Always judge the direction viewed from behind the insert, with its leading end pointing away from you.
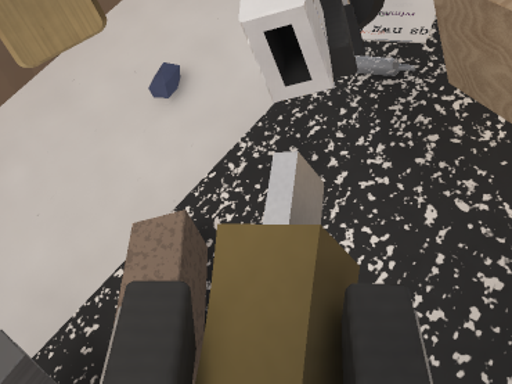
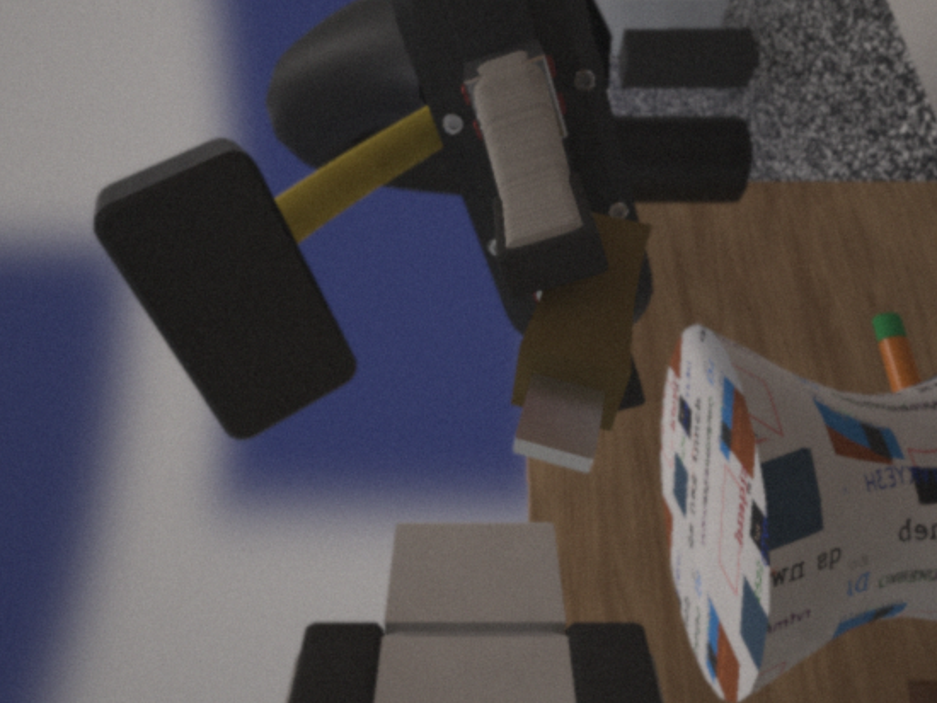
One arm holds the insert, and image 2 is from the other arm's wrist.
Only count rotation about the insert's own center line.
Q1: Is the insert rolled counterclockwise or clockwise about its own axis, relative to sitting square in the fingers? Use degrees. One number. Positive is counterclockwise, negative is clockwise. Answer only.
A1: 25
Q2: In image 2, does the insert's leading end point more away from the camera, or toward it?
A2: Toward
